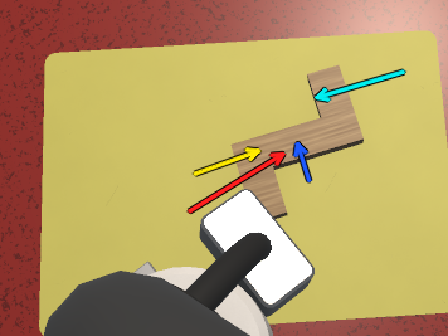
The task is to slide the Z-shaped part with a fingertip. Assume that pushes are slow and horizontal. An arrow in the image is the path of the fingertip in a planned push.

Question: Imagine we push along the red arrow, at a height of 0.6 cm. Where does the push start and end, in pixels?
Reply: From [189, 211] to [282, 154]

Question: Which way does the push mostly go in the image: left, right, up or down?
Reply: right

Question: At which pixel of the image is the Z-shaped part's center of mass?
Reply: [297, 143]

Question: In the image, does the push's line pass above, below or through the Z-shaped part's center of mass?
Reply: Through it

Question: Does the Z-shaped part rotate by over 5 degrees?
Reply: No.
